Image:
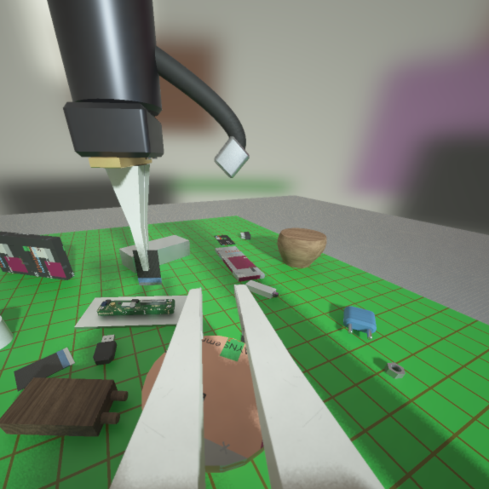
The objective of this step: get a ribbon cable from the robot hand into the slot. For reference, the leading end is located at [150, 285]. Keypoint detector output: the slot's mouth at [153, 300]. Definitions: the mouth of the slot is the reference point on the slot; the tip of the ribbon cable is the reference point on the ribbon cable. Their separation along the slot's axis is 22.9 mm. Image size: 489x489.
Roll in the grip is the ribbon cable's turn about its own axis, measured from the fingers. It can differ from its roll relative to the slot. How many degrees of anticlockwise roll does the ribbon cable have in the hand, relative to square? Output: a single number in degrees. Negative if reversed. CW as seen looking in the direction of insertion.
0
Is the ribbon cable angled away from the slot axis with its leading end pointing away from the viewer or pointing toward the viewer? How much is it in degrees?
0 deg
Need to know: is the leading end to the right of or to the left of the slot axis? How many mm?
0 mm
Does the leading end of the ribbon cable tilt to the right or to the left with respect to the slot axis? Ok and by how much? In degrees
0 deg
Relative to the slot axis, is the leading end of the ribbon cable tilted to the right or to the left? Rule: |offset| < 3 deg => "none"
none
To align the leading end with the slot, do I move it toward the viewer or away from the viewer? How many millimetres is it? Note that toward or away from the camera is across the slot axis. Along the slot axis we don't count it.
Unclear from this view: somewhere between 3 mm toward and 7 mm away. I'd look again from closer, or from another side.
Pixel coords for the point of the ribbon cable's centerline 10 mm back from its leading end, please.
[149, 277]
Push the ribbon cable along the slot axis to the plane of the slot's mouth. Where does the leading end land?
[153, 300]
